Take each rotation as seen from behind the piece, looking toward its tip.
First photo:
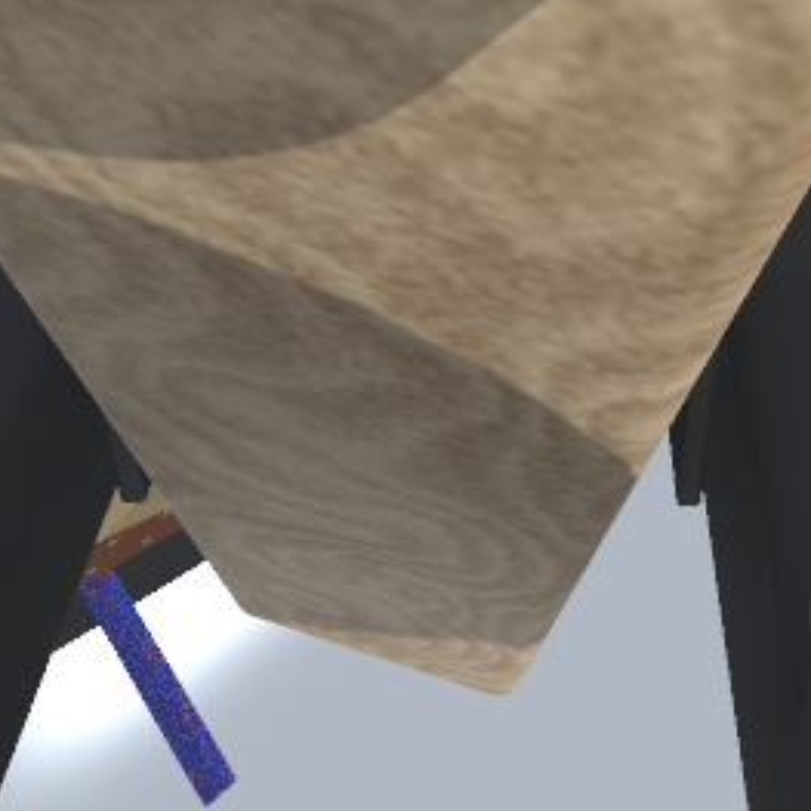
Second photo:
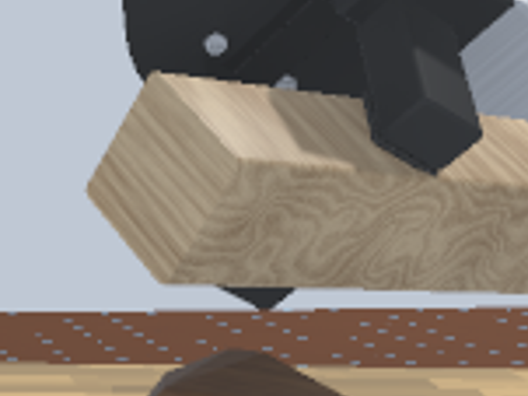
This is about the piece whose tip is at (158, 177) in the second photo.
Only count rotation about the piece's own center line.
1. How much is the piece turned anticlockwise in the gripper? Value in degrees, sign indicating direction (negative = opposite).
-15.7
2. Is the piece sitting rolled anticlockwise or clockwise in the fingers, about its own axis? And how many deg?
15.7° clockwise
